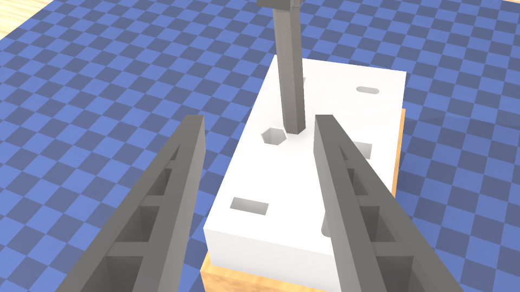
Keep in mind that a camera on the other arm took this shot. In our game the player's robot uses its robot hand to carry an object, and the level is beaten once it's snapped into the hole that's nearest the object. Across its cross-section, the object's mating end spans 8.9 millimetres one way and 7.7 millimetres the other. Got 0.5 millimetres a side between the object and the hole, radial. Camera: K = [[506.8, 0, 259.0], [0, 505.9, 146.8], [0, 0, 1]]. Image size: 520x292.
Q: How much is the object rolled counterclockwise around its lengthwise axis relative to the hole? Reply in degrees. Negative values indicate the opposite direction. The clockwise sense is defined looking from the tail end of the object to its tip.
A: -1
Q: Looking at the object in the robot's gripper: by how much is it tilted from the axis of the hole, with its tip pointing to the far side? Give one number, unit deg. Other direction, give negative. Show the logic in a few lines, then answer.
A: Tip at [294, 127]
50 mm back along its center line: [286, 14]
If it were straight, that would be at [295, 15]
The difference has a component of 1.4 px to the far side
At about 1.75 px/mm, that's 1.4 / 1.75 = 0.8 mm
Its tail end leans asin(0.8 / 50) = 1° that way, so its tip points to the near side
=> -1
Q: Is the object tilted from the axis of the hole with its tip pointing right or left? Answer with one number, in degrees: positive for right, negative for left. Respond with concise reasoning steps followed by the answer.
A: Tip at [294, 127]
50 mm back along its center line: [286, 14]
If it were straight, that would be at [295, 15]
The difference has a component of 9.1 px left
At about 3.16 px/mm, that's 9.1 / 3.16 = 2.9 mm
Its tail end leans asin(2.9 / 50) = 3° that way, so its tip points right
=> 3
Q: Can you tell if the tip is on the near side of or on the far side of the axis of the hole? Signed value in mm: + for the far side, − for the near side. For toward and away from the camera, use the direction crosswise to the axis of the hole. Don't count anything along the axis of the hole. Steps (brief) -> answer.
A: Tip at [294, 127], hole at [274, 135]
Gap along the axis ≈ 1.5 mm
Pushed straight in, it lands at [294, 129]
Its miss has a component of 5.7 px to the far side
Scale that way ≈ 1.83 px/mm
Offset = 5.7 / 1.83 = 3.1 mm
=> 3.1
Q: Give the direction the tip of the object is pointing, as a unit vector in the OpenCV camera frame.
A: [0.10, 0.69, 0.72]
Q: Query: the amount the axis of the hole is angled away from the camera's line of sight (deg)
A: 44°
